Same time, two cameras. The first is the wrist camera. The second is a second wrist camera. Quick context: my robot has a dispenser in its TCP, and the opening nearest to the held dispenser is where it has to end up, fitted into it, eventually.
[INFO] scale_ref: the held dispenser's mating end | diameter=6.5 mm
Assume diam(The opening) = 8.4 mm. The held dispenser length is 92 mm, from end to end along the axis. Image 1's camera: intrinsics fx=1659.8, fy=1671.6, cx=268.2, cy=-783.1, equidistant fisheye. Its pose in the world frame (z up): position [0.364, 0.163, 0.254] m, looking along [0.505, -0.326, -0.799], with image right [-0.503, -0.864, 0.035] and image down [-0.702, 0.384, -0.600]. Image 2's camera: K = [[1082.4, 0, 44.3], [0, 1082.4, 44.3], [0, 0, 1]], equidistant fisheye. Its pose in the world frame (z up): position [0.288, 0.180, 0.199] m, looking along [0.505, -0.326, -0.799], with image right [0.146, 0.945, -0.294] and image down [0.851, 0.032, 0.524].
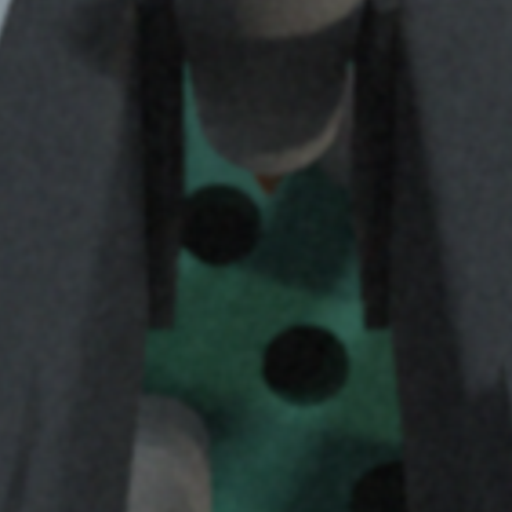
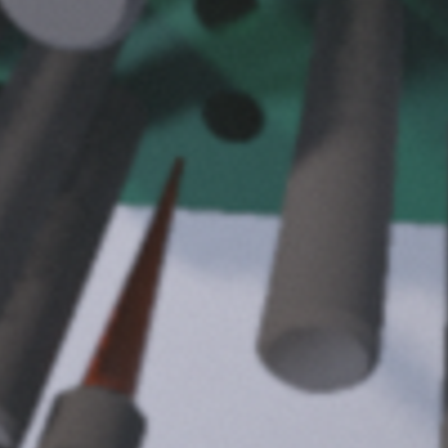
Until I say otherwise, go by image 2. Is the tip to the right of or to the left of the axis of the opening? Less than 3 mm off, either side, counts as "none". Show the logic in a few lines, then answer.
Tip at (180,160), opening at (233,117)
Gap along the axis ≈ 8.8 mm
Pushed straight in, it lands at (193,118)
Its miss has a component of 38.5 px to the left
Scale that way ≈ 7.7 px/mm
Offset = 38.5 / 7.7 = 5.0 mm
=> Left
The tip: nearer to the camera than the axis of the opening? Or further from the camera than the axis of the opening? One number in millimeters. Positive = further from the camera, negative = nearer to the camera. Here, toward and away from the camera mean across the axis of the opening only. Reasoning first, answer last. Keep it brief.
Tip at (180,160), opening at (233,117)
Gap along the axis ≈ 8.8 mm
Pushed straight in, it lands at (193,118)
Its miss has a component of 12.1 px further from the camera
Scale that way ≈ 6.17 px/mm
Offset = 12.1 / 6.17 = 2.0 mm
=> 2.0
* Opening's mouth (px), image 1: (218,224)
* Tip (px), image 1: (268,188)
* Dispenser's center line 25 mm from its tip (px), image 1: (268,139)
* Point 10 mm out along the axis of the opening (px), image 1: (219,220)
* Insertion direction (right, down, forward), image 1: [-0.04, 0.60, 0.80]
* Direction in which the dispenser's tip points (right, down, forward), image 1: [0.00, 0.68, 0.74]
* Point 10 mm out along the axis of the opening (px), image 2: (221,165)
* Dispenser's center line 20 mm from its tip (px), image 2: (142,282)
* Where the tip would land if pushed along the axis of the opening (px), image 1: (265,194)
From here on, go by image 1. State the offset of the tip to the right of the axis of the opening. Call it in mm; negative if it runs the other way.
4.4
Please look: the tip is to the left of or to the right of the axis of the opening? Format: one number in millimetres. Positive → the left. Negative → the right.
-4.4
